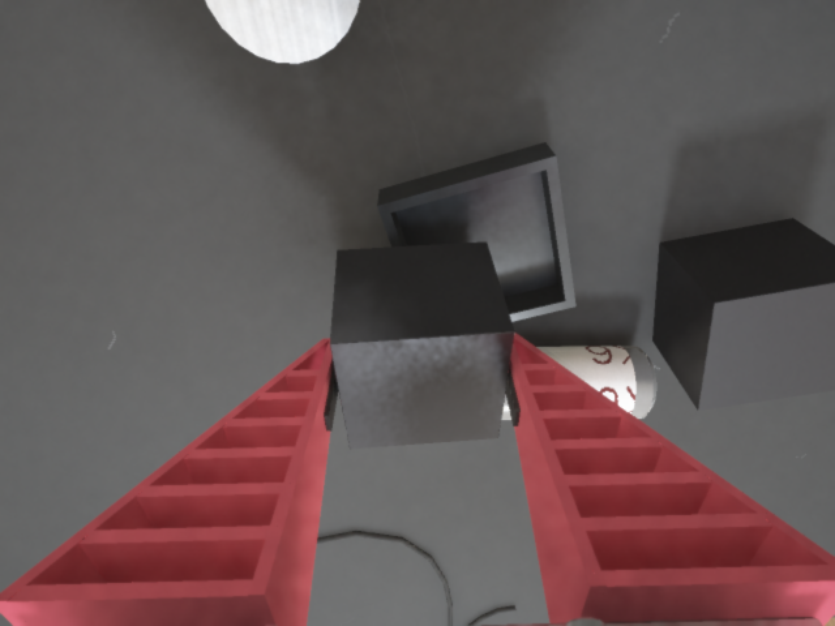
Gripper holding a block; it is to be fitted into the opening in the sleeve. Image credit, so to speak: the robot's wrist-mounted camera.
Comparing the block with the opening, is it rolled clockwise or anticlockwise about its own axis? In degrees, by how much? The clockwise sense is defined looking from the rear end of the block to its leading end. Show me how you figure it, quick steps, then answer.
Across its leading end, its midline runs from (345, 306) to (481, 298)
Matched to the opening, that would run from (349, 319) to (480, 284)
So it's rolled about 15° clockwise
Final answer: clockwise, 15 deg
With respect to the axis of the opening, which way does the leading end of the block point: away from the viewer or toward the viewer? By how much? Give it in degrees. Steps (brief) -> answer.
If it were straight, the block would be seen about 33° from end-on
It's seen about 41° from end-on
Its rear end leans 41 - 33 = 8° away from the viewer, so its leading end points toward the viewer
Final answer: toward, 8 deg
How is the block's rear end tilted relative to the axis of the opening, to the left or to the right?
right
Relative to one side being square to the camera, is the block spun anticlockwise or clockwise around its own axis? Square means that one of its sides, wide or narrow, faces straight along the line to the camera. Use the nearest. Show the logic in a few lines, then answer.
Across its leading end, its midline runs from (345, 306) to (481, 298)
Square to the camera, that would run from (346, 309) to (481, 295)
So it's rolled about 3° clockwise
Final answer: clockwise
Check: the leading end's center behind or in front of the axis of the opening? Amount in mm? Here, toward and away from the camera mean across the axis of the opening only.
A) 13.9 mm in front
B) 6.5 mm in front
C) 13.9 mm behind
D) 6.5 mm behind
D
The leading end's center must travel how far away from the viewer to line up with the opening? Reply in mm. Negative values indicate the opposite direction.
-6.5
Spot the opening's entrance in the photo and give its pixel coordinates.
(483, 259)
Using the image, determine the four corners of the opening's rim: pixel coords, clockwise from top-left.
(390, 212), (546, 169), (565, 301), (431, 333)
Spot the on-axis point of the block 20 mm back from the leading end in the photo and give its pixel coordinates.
(419, 359)
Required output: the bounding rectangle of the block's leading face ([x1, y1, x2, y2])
[337, 241, 486, 353]
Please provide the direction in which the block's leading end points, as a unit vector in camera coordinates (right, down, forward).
[-0.07, -0.67, 0.74]
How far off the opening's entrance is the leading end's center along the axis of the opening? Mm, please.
5.9 mm
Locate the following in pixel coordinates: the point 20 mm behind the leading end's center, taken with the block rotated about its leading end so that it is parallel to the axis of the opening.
(414, 350)
